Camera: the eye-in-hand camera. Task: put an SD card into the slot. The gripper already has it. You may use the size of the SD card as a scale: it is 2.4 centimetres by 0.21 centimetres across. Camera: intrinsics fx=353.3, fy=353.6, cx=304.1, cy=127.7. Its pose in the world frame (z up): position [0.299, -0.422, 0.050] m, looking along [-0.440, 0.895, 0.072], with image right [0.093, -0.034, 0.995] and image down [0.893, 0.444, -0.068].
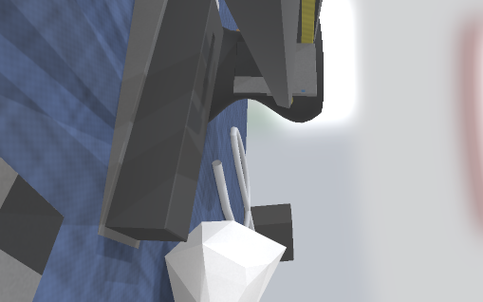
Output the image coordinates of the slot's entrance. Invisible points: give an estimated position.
(209, 60)

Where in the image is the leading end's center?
(235, 67)

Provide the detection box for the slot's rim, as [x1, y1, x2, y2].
[202, 31, 215, 91]

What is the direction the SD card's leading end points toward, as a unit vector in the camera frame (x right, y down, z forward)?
[-1.00, -0.01, -0.06]

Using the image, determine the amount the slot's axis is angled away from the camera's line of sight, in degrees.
76 degrees

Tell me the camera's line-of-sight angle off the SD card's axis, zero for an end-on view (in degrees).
82 degrees

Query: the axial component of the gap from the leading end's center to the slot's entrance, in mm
9.5 mm

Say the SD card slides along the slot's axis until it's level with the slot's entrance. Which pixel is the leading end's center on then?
(211, 66)

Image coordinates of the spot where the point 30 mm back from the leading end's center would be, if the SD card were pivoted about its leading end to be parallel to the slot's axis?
(311, 71)

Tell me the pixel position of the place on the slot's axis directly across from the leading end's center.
(233, 62)

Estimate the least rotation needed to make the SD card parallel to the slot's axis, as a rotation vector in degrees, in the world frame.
[1, 3, 0]

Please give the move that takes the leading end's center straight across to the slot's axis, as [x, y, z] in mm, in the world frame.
[0.2, -3.9, 0.0]

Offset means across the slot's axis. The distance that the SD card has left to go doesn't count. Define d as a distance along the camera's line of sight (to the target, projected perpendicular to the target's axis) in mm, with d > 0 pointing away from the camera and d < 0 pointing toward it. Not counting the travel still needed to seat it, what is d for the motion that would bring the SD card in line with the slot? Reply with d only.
-3.3

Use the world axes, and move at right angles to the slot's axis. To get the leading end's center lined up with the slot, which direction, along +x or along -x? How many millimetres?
+x, 0.2 mm

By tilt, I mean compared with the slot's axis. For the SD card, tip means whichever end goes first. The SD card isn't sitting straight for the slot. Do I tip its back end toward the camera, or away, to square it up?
Toward

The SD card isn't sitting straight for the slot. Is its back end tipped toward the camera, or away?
Away

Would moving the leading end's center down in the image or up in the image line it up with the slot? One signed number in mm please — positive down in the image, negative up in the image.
-2.2
